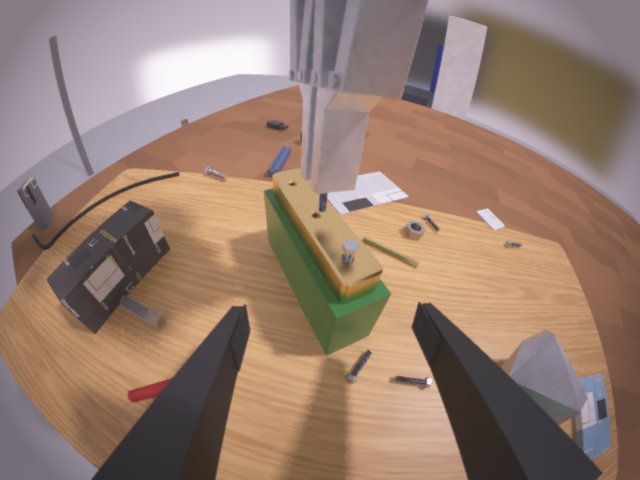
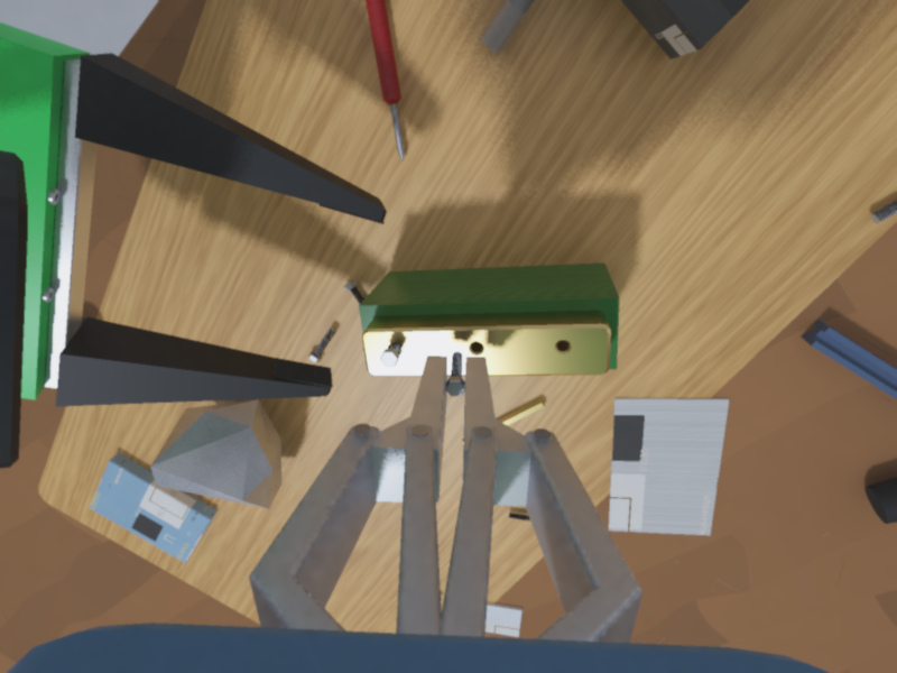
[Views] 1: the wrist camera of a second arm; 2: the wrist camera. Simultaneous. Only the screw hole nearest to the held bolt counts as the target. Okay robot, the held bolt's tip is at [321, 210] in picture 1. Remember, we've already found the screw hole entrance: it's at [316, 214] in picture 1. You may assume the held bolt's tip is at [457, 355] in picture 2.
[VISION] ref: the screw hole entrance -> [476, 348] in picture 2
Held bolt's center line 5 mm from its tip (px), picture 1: [322, 201]
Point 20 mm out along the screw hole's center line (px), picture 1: [318, 181]
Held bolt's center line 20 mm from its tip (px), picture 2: [455, 385]
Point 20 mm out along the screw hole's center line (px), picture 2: [470, 372]
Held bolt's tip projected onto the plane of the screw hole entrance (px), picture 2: [460, 347]
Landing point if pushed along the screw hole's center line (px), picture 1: [320, 222]
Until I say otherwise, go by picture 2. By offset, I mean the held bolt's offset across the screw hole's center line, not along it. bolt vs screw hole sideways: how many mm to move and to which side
6.0 mm, right
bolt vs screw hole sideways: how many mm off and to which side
6.0 mm, left
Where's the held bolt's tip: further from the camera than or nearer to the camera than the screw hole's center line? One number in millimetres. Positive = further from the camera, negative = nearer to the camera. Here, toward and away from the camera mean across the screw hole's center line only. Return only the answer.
1.5
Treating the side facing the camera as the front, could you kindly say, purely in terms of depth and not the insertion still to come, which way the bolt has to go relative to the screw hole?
Toward the front
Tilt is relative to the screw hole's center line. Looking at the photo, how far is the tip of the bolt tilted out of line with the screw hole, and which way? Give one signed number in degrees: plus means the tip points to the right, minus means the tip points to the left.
-7°
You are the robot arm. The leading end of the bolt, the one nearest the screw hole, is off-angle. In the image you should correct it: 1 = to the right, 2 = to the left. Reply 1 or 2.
1
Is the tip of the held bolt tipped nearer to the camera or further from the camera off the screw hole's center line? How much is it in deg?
Nearer, 2°
